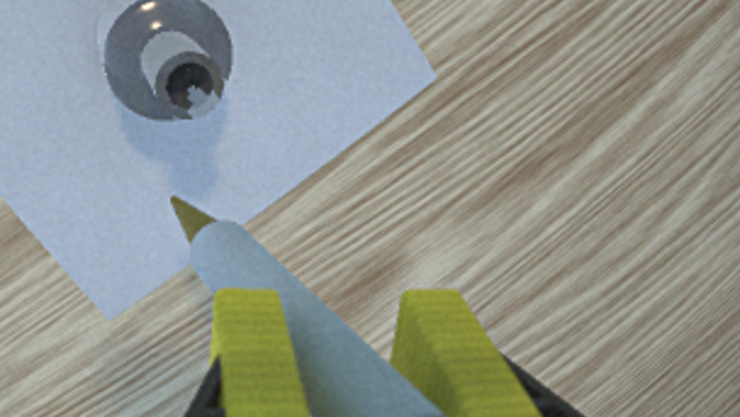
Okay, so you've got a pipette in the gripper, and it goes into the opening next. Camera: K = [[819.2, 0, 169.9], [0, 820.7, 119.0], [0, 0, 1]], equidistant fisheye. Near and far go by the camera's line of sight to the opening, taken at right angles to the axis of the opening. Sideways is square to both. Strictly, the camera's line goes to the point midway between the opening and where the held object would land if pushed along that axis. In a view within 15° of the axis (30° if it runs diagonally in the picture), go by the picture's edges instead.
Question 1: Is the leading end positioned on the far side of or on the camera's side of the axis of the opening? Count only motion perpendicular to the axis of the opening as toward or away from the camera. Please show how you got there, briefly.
Leading end at (173, 199), opening at (189, 85)
Gap along the axis ≈ 0.4 mm
Pushed straight in, it lands at (173, 198)
Its miss has a component of 93.1 px away from the camera
Scale that way ≈ 4.85 px/mm
Offset = 93.1 / 4.85 = 19.2 mm
=> far side

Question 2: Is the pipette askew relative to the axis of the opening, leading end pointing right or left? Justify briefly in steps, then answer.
Leading end at (173, 199)
50 mm back along its center line: (266, 300)
If it were straight, that would be at (218, 314)
The difference has a component of 48.4 px right
At about 6.93 px/mm, that's 48.4 / 6.93 = 7.0 mm
Its back end leans asin(7.0 / 50) = 8° that way, so its leading end points left
=> left

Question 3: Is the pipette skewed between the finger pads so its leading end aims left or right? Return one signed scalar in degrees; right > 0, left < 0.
-15
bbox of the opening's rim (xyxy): [165, 62, 213, 109]
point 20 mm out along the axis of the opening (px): (206, 109)
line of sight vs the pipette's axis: 23°
